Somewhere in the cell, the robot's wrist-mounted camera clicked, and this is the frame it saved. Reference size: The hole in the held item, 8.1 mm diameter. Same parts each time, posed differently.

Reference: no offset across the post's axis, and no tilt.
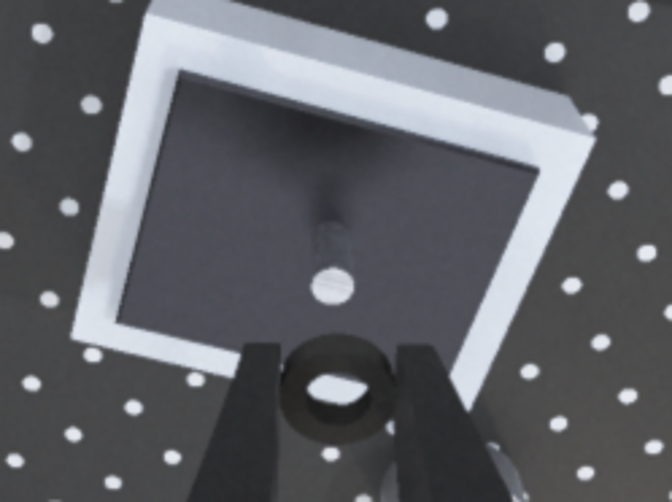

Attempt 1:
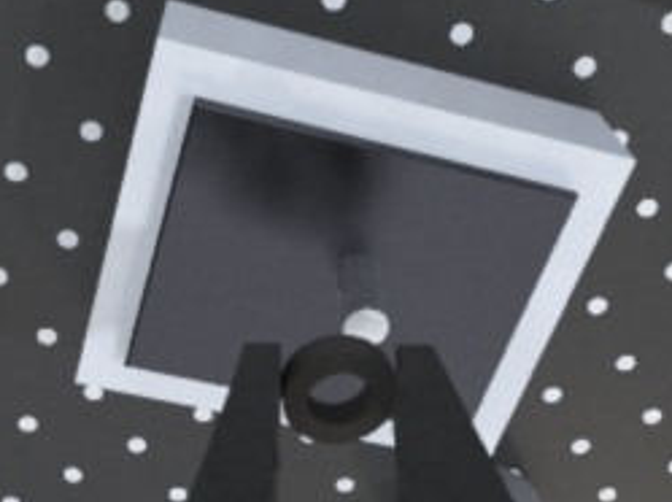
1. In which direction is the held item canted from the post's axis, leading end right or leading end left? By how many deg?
3° left
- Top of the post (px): [366, 328]
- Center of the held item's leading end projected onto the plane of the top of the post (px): [329, 328]

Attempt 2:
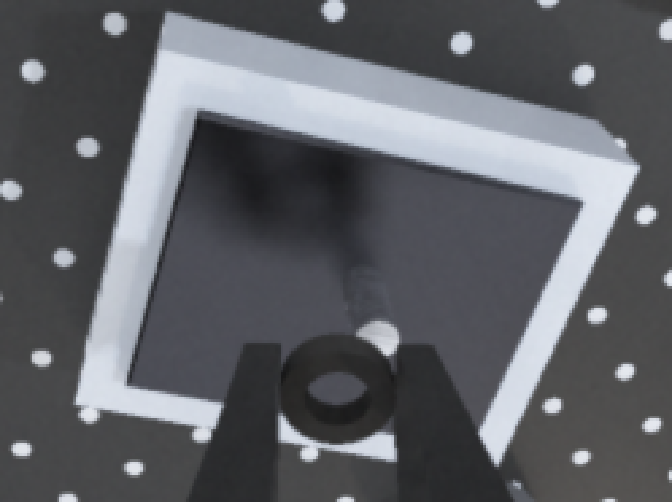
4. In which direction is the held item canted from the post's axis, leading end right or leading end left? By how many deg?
5° right
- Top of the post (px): [376, 340]
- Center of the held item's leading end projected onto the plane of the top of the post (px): [329, 341]

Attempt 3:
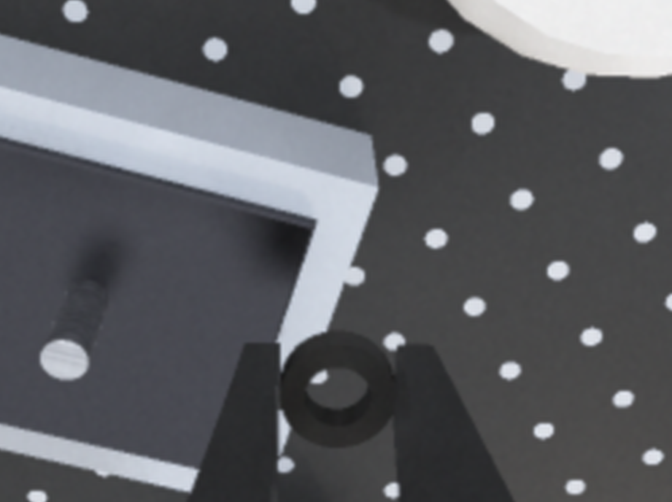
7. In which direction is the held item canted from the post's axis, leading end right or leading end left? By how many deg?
1° right
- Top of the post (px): [64, 360]
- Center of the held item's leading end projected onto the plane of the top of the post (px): [336, 373]

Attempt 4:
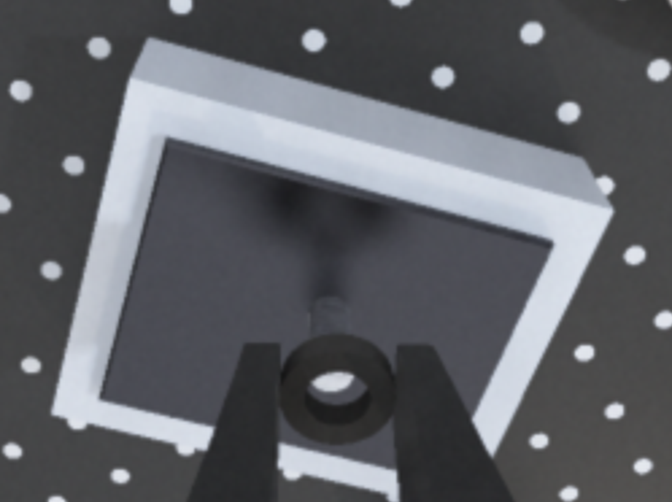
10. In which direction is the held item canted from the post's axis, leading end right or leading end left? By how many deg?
0°
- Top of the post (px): [330, 373]
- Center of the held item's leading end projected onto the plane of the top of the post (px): [335, 344]

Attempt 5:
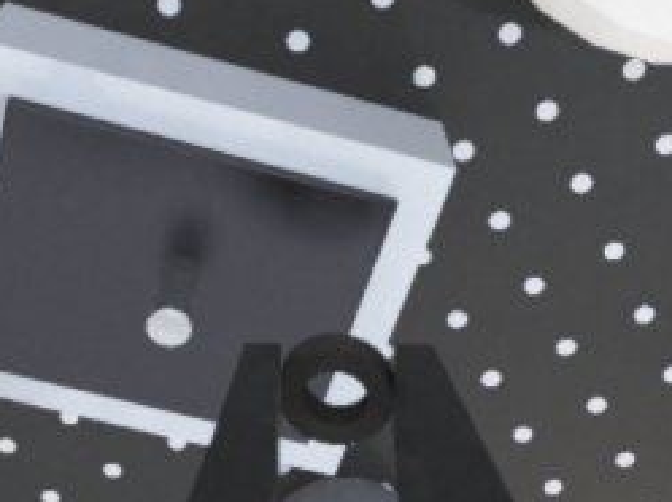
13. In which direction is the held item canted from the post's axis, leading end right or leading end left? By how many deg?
6° right
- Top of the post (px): [168, 327]
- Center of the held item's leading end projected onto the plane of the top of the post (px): [335, 328]

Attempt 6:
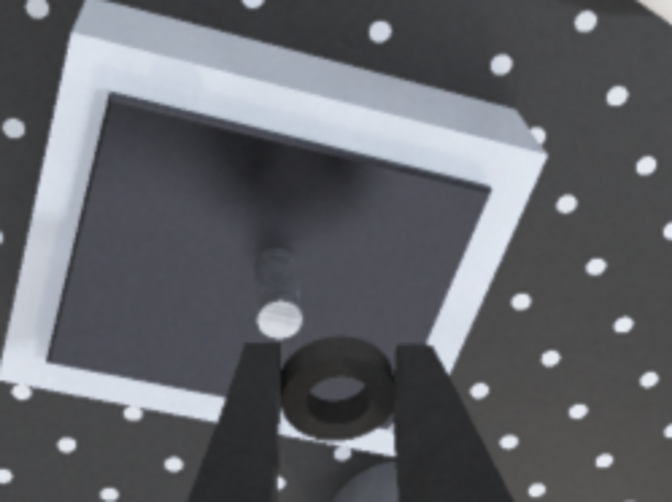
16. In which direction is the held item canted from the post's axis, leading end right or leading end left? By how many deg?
1° right
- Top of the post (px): [280, 320]
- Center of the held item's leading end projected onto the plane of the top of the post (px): [326, 319]

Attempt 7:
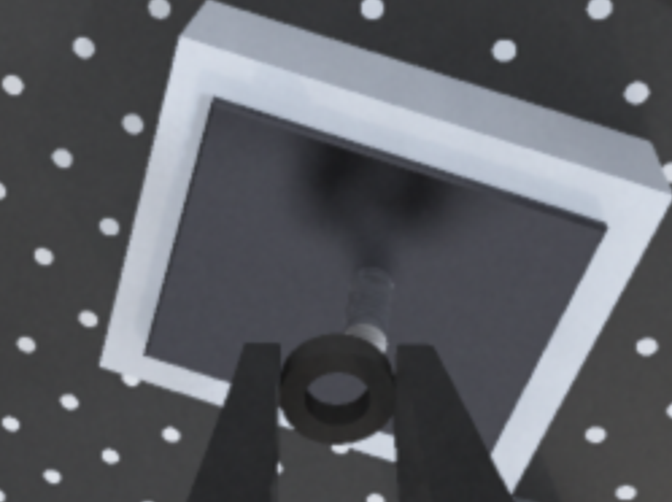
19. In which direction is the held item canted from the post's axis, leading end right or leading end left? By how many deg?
7° left
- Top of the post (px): [363, 342]
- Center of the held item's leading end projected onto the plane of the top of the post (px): [343, 338]
